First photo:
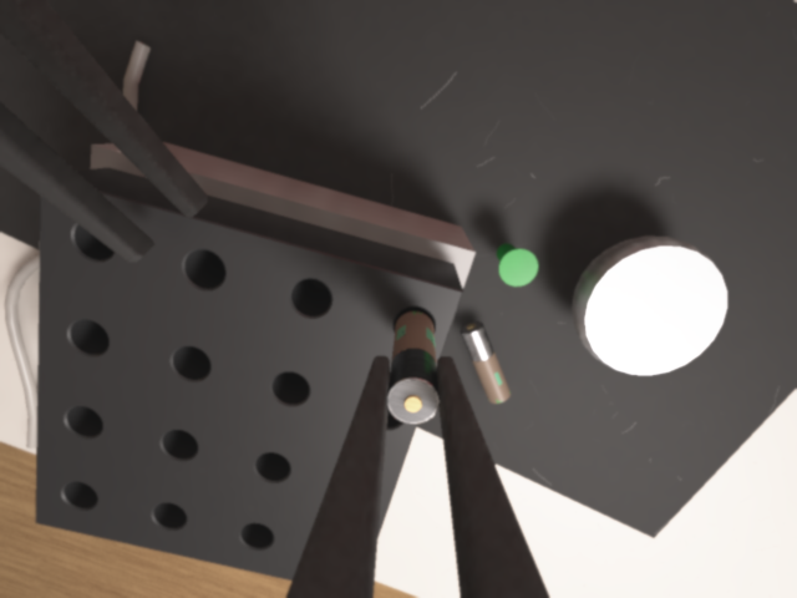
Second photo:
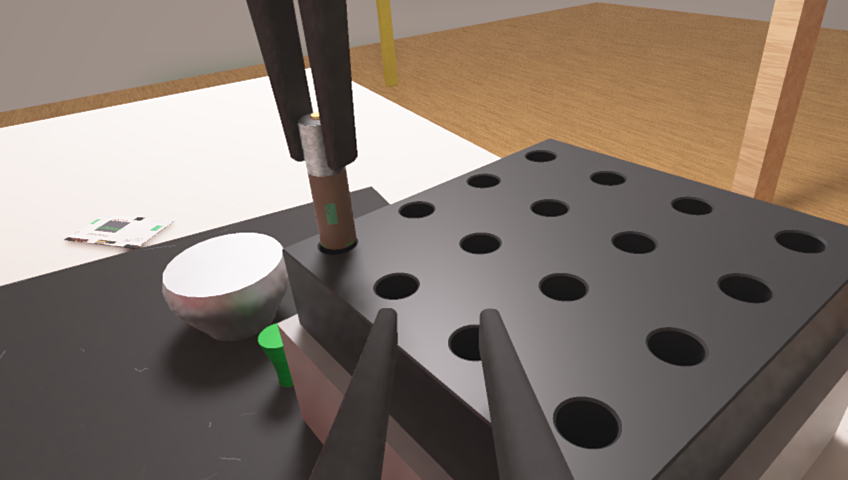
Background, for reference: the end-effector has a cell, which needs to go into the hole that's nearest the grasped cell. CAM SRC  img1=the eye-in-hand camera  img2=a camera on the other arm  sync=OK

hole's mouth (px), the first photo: (414, 326)
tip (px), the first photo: (414, 329)
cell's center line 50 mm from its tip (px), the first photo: (413, 402)
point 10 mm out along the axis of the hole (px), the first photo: (414, 337)
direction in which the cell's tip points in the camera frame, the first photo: [0.04, -0.33, 0.94]
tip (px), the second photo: (338, 240)
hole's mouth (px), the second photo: (337, 243)
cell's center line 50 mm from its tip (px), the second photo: (318, 118)
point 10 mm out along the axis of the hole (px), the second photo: (333, 221)
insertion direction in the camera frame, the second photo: [0.08, 0.86, 0.51]
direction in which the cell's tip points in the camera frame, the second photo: [0.07, 0.85, 0.52]
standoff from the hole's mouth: 1.1 mm
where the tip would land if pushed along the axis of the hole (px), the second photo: (339, 242)
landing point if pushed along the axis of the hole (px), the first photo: (414, 328)
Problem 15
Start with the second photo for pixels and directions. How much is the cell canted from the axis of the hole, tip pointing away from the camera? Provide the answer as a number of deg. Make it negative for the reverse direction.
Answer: 1
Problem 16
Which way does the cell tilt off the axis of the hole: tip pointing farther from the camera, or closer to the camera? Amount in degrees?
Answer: farther, 1°
